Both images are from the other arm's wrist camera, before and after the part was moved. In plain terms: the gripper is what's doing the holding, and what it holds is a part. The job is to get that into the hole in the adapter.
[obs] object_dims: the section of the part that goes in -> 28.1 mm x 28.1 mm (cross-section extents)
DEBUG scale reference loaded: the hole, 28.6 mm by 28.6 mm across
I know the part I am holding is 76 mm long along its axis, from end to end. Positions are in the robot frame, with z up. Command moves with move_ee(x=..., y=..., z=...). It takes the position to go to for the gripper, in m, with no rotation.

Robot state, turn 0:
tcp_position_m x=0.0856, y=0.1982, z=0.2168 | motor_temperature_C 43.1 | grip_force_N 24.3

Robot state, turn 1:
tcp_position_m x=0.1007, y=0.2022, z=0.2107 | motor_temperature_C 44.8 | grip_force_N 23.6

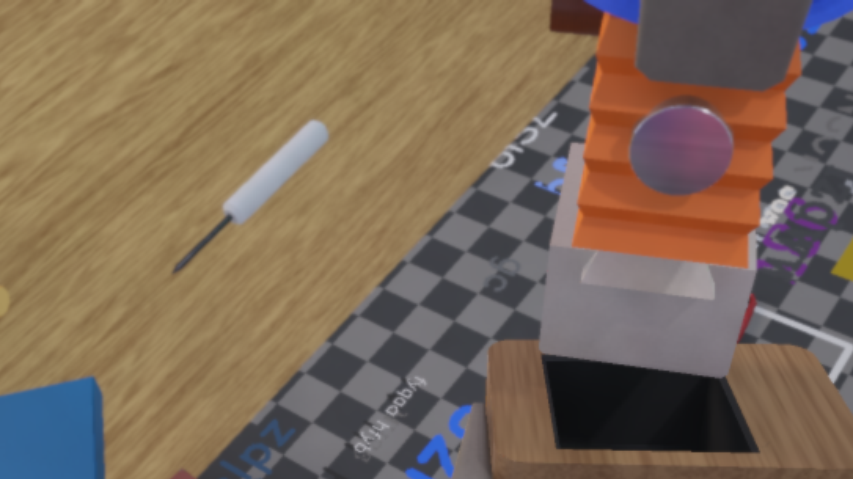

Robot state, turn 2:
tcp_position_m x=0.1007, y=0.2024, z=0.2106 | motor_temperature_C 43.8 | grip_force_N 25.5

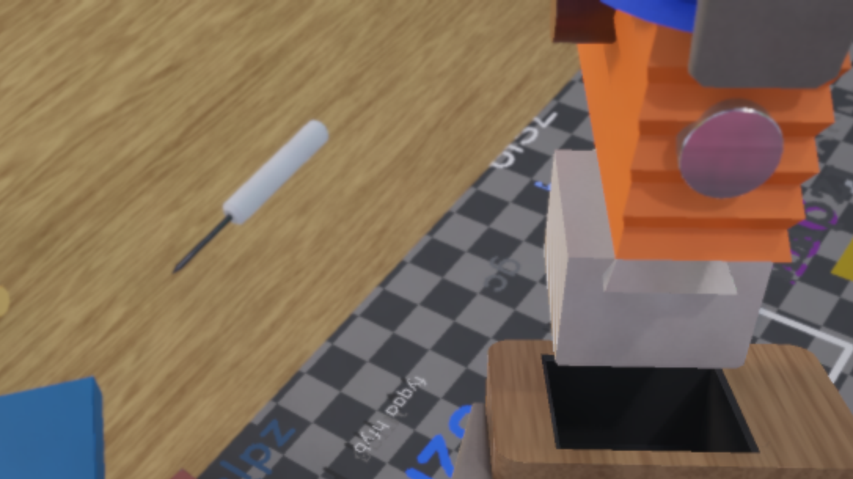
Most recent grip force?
25.5 N
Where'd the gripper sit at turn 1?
x=0.1007, y=0.2022, z=0.2107
